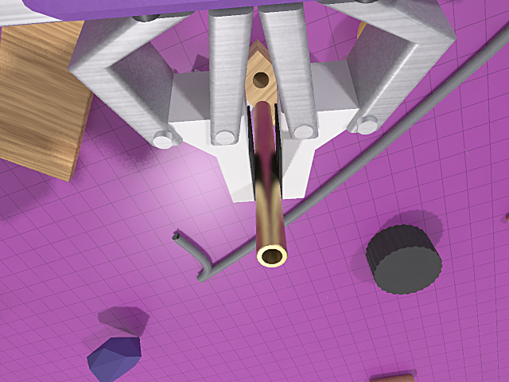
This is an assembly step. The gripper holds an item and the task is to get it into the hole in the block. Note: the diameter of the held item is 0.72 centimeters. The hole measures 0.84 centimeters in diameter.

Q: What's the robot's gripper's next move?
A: It's lined up and straight, so push it straight in.

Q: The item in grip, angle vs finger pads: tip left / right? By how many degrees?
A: 0 degrees
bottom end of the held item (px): x=262, y=108
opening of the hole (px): x=260, y=80
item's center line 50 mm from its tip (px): x=266, y=166
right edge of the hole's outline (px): x=269, y=79
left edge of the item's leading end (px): x=254, y=109
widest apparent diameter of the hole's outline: 16 px
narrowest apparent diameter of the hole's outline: 16 px
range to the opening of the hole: 20.5 cm
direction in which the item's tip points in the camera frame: [-0.01, -0.56, 0.83]
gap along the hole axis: 39 mm
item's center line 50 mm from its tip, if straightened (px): x=266, y=166
